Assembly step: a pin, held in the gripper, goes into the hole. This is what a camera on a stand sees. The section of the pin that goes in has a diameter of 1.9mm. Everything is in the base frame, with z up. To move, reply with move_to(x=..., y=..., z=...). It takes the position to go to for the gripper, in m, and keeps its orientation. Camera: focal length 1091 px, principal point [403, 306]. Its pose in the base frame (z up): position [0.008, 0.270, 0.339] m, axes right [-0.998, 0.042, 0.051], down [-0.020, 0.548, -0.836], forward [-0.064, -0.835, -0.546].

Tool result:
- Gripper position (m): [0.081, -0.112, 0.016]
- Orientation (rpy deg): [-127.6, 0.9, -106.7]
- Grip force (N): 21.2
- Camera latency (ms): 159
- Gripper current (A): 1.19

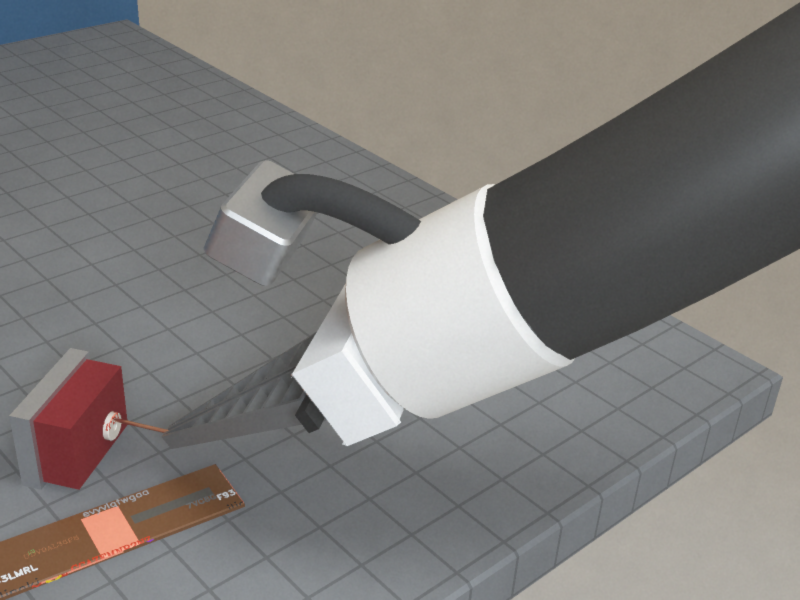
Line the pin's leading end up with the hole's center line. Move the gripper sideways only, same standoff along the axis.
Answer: move_to(x=0.080, y=-0.114, z=0.010)
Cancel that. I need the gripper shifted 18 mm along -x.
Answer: move_to(x=0.063, y=-0.112, z=0.016)
